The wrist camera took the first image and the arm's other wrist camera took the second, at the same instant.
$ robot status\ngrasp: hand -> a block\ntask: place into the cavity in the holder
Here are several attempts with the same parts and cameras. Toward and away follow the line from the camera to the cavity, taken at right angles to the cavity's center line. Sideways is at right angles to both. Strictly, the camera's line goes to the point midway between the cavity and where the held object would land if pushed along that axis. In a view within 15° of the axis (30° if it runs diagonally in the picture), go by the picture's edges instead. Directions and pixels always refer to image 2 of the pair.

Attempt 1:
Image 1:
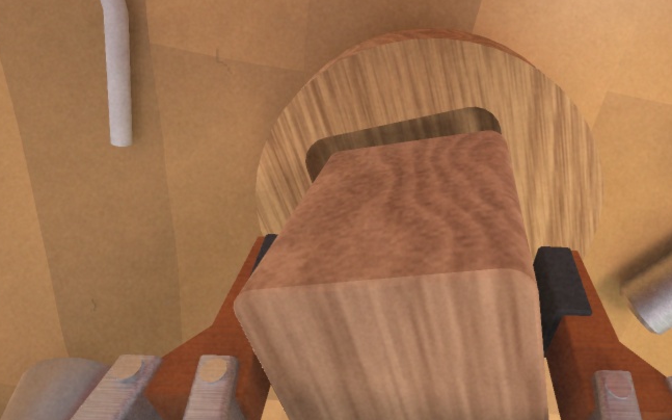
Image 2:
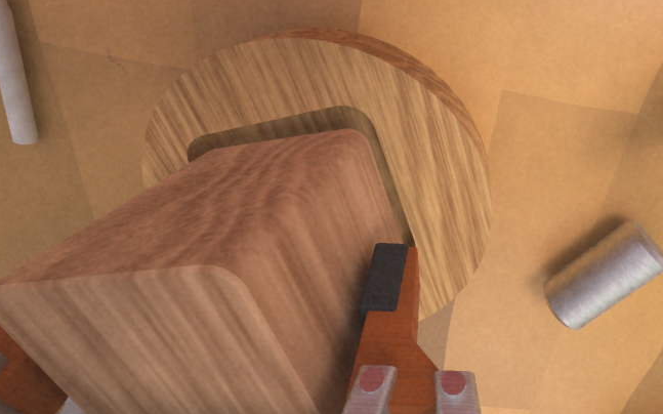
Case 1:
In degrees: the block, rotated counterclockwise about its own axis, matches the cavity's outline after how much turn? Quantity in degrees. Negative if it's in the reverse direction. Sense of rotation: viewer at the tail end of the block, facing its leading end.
1

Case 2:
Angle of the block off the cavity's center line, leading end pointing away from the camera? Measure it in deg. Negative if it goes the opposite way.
-5

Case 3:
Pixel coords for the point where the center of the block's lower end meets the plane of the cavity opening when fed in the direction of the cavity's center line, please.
(318, 206)

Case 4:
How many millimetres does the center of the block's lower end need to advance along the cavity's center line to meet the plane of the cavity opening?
5 mm

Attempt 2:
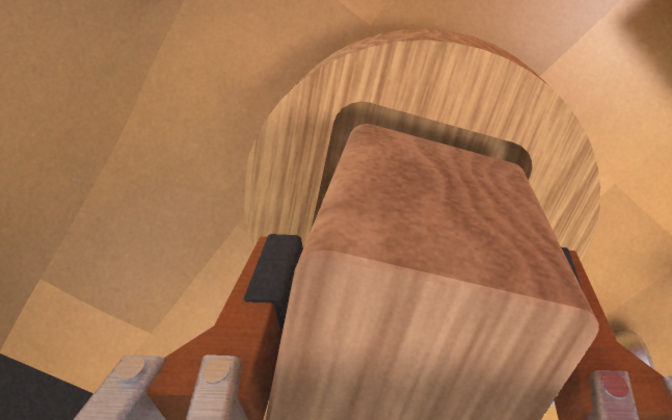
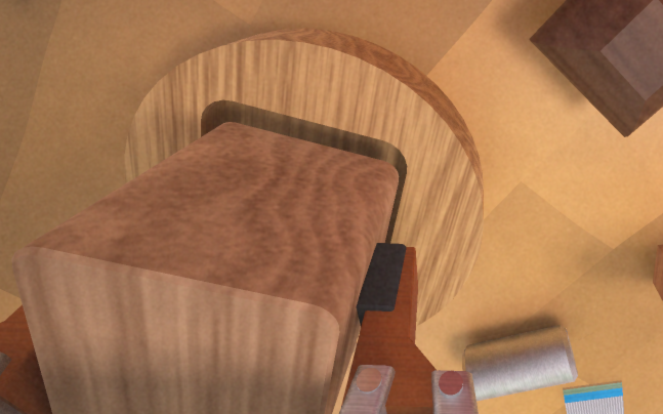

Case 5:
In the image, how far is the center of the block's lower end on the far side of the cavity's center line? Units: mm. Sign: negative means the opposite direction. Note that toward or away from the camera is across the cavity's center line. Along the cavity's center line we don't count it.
1

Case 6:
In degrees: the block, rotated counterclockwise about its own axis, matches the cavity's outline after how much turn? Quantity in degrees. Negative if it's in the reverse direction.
0

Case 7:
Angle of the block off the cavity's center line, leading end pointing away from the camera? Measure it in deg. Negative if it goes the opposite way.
0

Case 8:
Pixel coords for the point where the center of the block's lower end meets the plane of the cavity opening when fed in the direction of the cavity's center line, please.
(305, 213)

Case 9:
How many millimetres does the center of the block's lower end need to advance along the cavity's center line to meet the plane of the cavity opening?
1 mm

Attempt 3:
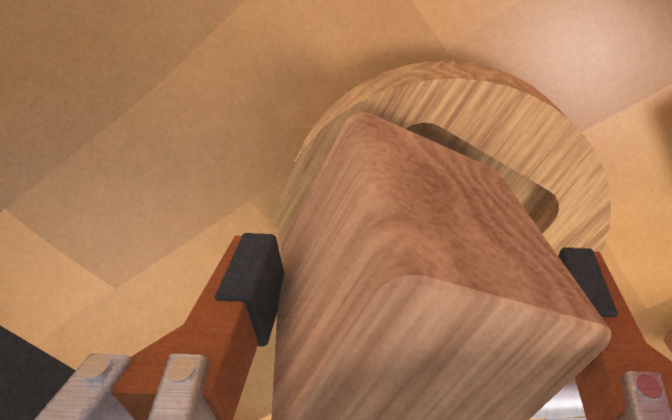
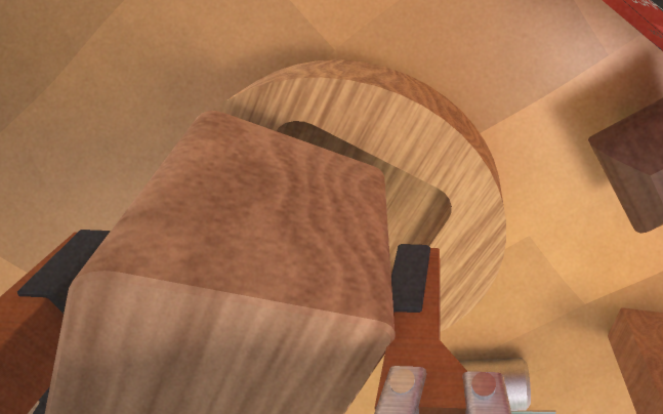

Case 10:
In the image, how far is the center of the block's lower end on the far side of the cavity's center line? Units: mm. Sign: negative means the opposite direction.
0

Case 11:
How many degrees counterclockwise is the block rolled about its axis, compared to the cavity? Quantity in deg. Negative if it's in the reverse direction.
2

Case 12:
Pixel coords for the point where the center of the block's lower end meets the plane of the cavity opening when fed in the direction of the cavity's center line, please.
(282, 199)

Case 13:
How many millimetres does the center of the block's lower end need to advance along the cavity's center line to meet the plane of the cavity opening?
6 mm

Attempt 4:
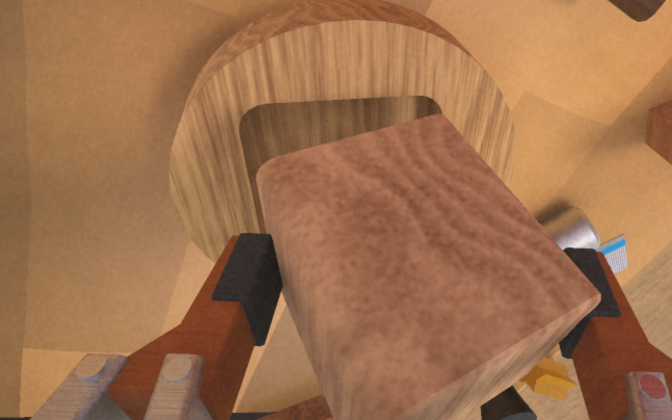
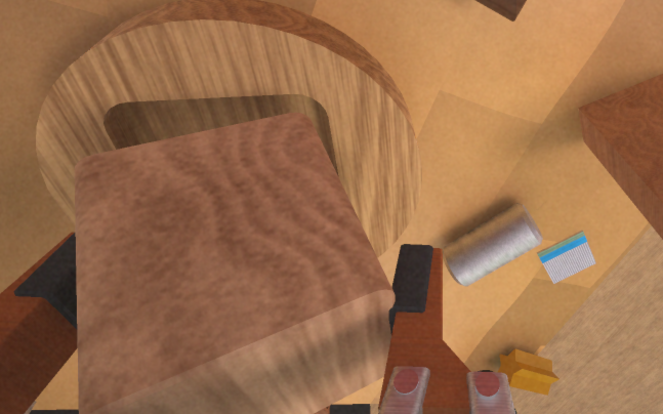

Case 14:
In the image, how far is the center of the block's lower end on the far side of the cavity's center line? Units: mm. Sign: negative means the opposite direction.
-5

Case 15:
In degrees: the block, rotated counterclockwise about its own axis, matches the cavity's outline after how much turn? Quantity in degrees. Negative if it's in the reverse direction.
1

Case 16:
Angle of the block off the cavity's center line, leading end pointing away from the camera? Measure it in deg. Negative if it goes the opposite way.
-3

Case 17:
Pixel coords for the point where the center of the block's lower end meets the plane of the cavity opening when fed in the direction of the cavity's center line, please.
(239, 166)

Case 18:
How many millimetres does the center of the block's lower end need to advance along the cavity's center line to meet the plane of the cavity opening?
15 mm

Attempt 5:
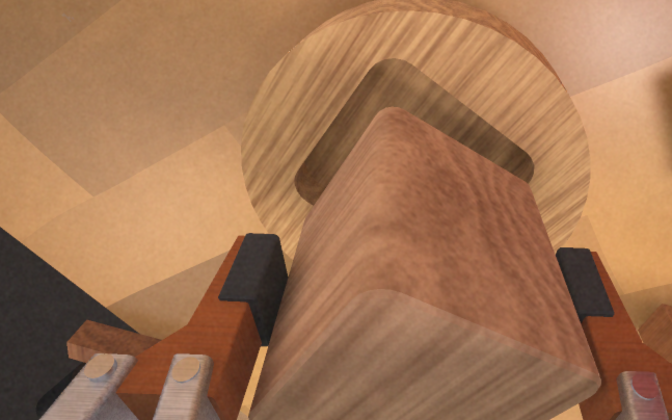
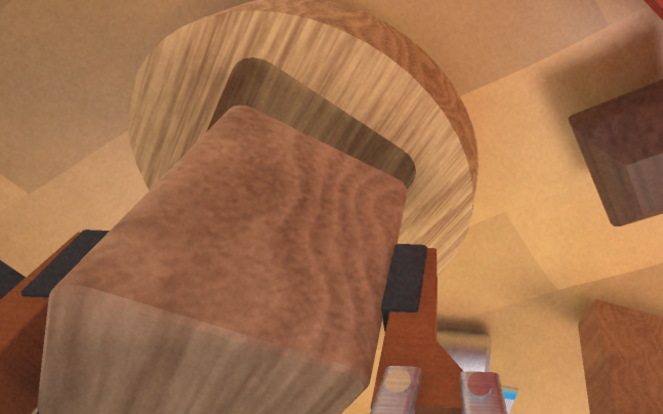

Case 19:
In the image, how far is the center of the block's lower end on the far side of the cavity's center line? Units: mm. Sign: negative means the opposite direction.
2

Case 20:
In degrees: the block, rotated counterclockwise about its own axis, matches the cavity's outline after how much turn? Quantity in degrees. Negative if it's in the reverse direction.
-3

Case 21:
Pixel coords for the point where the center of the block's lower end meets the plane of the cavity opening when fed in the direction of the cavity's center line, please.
(310, 188)

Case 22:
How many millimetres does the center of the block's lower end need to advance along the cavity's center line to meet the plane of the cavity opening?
9 mm
